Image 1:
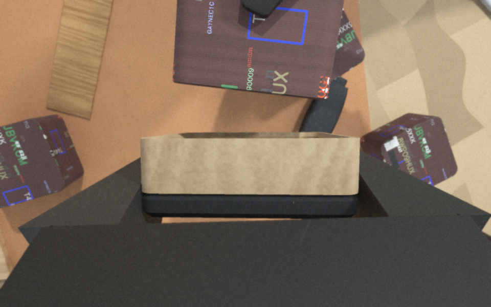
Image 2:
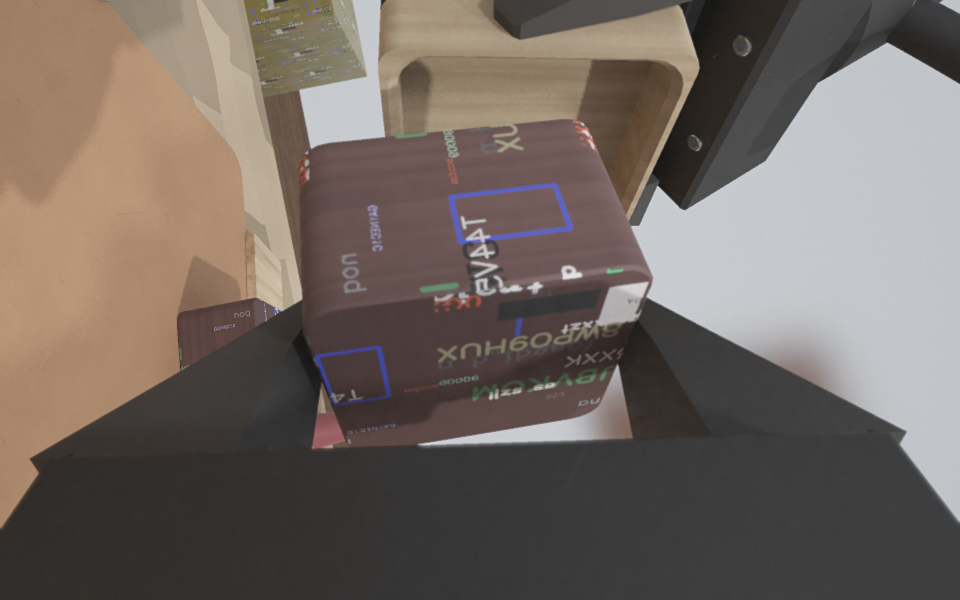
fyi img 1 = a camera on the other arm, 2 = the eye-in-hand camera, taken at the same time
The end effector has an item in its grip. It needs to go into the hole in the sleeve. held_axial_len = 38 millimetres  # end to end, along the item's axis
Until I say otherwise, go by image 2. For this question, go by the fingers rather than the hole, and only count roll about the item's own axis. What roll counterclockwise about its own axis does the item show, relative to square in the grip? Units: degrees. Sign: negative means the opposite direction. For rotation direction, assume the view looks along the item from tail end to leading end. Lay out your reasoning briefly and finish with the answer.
Across its leading end, its midline runs from [323, 246] to [570, 216]
Square in the fingers, that would run from [323, 248] to [570, 214]
So it's rolled about 1° clockwise
=> -1

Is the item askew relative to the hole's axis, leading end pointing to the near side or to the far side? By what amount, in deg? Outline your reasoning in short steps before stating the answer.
If it were straight, the item would be seen about 55° from end-on
It's seen about 49° from end-on
Its tail end leans 55 - 49 = 6° to the near side, so its leading end points to the far side
=> far side, 6°

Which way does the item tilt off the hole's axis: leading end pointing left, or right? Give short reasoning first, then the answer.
Leading end at [449, 231]
30 mm back along its center line: [473, 342]
If it were straight, that would be at [454, 352]
The difference has a component of 21.1 px right
At about 4.94 px/mm, that's 21.1 / 4.94 = 4.3 mm
Its tail end leans asin(4.3 / 30) = 8° that way, so its leading end points left
=> left

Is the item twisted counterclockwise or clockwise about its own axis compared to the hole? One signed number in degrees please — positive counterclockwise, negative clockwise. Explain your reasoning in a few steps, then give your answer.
Across its leading end, its midline runs from [323, 246] to [570, 216]
Matched to the hole, that would run from [322, 245] to [569, 217]
So it's rolled about 1° counterclockwise
=> 1

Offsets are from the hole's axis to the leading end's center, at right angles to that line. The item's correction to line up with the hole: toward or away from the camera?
Away

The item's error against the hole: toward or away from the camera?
Toward

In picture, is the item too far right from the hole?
No

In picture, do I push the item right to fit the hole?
Yes

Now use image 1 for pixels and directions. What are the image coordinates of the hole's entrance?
[251, 134]

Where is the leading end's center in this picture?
[250, 89]

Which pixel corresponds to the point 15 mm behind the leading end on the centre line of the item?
[254, 54]

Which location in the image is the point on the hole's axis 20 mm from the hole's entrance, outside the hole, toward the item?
[251, 82]

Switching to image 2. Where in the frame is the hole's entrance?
[523, 163]

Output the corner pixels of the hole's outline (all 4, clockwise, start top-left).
[394, 63], [683, 67], [611, 232], [407, 233]

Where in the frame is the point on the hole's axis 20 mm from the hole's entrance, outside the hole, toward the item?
[531, 231]

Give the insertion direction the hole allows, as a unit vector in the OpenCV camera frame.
[-0.05, -0.88, 0.47]

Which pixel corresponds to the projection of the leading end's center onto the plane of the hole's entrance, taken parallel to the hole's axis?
[447, 165]

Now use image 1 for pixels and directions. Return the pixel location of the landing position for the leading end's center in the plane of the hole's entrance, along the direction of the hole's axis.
[251, 133]
